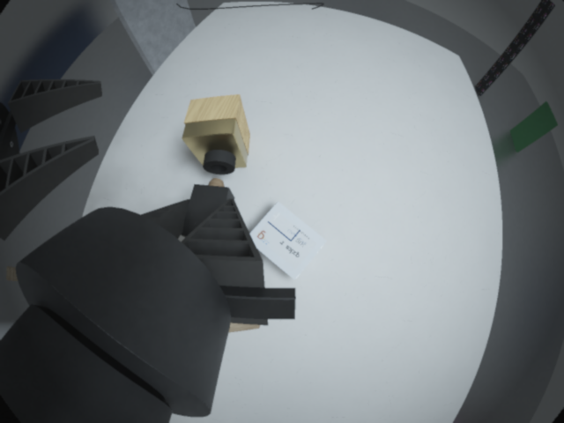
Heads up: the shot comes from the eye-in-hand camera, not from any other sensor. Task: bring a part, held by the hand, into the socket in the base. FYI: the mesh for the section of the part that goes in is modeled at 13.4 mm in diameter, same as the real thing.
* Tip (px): [217, 180]
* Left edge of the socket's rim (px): [210, 167]
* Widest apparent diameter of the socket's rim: 17 px
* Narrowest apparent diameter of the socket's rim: 7 px
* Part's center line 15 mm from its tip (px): [213, 197]
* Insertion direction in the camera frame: [0.00, -0.96, 0.26]
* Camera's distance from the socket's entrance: 18.2 cm
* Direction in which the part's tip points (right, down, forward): [0.11, -0.93, 0.35]
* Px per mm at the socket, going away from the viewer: 0.5
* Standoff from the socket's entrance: 11.3 mm
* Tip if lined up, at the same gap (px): [217, 180]
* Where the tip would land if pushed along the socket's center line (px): [219, 168]
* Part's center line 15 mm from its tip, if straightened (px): [215, 198]
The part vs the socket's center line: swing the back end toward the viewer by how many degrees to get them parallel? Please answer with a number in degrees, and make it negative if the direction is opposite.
-3
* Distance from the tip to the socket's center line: 0.3 mm
